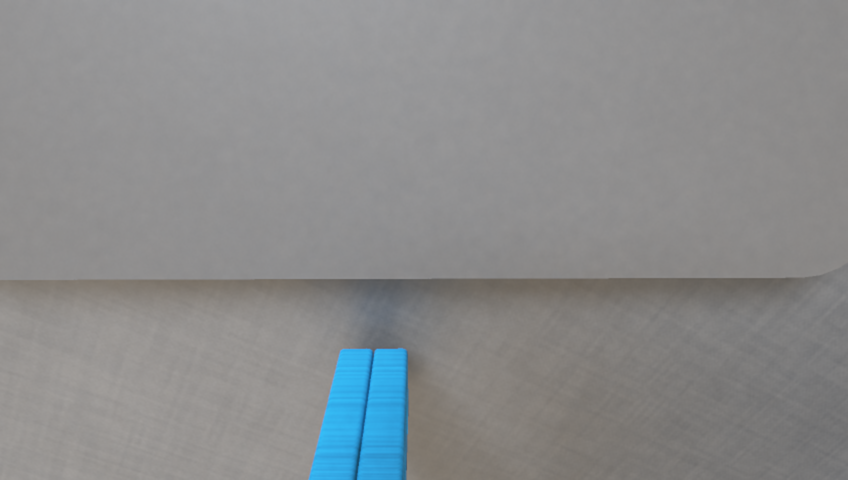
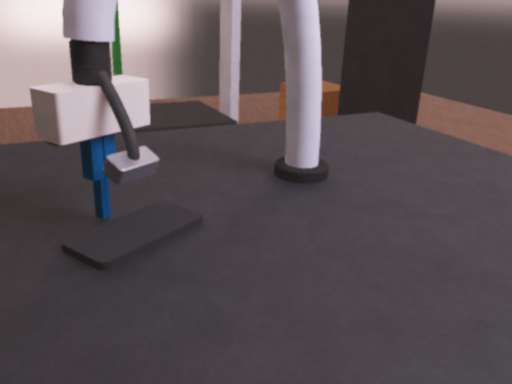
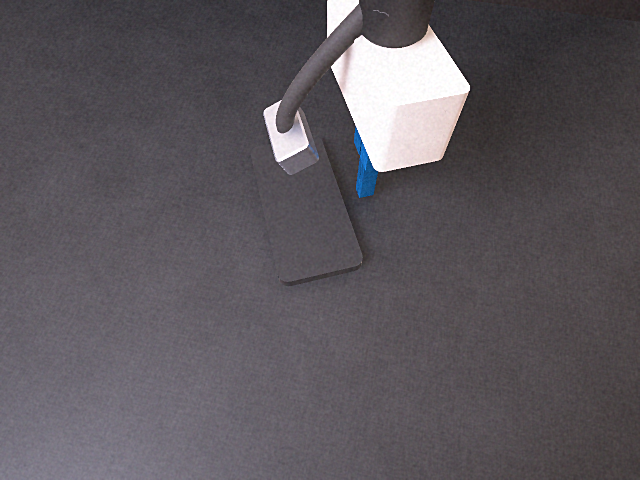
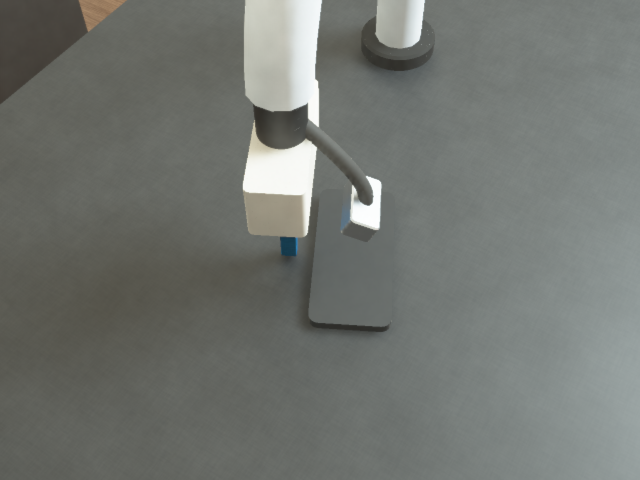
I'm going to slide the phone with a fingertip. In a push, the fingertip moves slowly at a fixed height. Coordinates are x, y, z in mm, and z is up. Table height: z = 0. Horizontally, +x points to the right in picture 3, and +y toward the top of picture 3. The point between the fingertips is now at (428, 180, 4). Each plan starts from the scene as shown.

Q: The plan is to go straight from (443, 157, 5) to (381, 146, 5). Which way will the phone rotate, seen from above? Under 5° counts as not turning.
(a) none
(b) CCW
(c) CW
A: c

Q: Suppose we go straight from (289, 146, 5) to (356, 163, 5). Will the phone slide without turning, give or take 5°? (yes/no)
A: yes

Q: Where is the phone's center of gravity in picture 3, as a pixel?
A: (302, 203)

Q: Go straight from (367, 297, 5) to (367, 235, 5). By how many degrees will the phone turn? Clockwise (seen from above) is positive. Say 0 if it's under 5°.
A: 0

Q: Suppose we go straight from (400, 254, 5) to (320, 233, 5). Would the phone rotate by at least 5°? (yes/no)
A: yes

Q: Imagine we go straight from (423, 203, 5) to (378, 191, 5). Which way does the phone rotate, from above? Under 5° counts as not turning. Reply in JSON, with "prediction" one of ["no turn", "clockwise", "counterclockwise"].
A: {"prediction": "counterclockwise"}

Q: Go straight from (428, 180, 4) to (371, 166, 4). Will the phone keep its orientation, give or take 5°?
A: Yes

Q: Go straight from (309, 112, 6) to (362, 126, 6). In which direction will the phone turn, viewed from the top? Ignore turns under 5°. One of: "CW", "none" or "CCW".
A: CCW

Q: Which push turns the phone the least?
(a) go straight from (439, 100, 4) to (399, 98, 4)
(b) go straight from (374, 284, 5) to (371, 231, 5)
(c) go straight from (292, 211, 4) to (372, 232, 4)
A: (b)

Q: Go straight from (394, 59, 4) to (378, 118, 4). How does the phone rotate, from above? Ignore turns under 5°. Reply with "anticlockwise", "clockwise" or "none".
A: none

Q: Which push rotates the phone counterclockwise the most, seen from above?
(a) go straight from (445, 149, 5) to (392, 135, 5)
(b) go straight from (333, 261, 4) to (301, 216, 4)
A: (b)

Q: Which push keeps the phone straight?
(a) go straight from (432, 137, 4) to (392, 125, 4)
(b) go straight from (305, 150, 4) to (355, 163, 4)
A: (b)

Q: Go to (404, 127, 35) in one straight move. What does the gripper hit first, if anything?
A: Nothing

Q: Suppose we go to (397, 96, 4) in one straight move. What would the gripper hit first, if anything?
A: The phone
